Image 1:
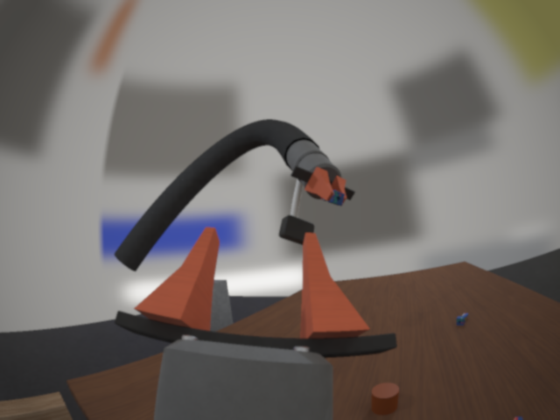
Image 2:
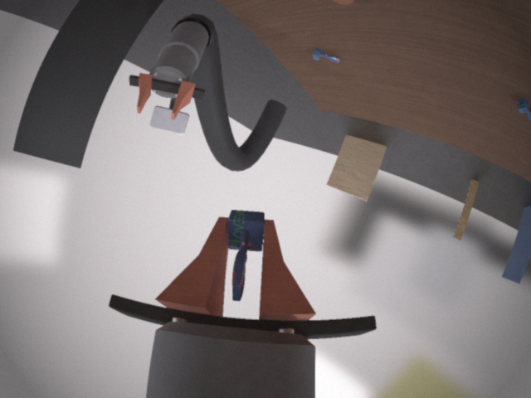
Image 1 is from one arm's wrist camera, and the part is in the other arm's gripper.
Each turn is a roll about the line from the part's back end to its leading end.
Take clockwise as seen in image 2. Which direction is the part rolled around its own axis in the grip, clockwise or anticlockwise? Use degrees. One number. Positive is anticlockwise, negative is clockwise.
-2

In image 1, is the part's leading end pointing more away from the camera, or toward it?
toward

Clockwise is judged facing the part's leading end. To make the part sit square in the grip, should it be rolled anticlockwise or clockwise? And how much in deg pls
2° clockwise
